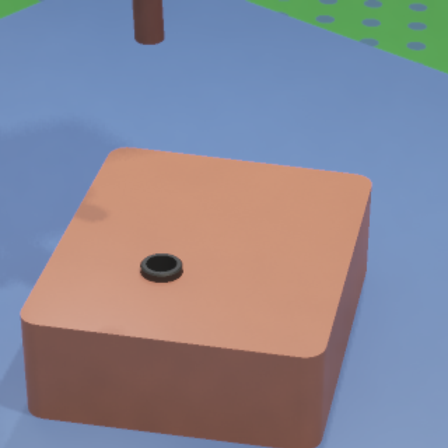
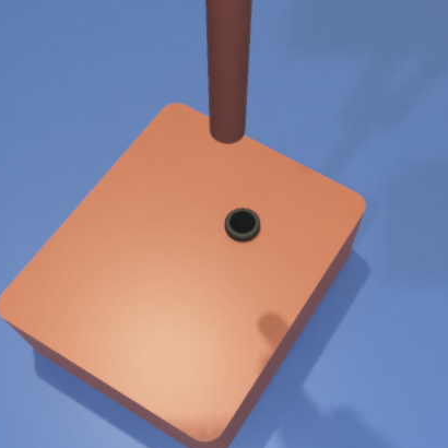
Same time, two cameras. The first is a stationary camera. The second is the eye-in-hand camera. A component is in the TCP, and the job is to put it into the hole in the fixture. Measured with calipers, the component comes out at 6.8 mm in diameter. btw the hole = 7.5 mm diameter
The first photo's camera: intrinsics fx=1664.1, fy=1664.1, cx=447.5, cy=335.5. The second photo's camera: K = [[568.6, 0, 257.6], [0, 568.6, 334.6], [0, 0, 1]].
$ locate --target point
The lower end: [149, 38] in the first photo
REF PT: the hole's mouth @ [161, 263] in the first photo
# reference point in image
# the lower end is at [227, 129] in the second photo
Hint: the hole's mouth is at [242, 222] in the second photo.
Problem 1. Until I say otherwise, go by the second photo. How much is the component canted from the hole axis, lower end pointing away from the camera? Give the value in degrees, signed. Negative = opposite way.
0
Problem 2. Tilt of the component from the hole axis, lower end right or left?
Left
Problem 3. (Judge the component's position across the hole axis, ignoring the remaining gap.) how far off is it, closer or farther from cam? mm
closer, 13 mm
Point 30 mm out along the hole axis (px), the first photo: [159, 155]
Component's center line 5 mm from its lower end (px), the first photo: [148, 18]
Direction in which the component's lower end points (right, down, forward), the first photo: [-0.05, 0.81, 0.59]
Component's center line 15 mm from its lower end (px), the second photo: [228, 66]
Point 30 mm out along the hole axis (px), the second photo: [241, 152]
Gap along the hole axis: 53 mm
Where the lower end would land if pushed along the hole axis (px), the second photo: [232, 263]
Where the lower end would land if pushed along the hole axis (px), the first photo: [154, 234]
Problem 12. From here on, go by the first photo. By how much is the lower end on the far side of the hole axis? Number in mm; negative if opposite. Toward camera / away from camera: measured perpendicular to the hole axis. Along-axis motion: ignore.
14
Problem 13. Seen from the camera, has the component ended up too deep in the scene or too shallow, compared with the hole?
Too deep
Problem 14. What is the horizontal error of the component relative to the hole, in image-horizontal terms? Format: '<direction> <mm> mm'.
left 1 mm
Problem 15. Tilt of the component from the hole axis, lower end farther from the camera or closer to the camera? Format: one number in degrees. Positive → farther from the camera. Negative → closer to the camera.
1
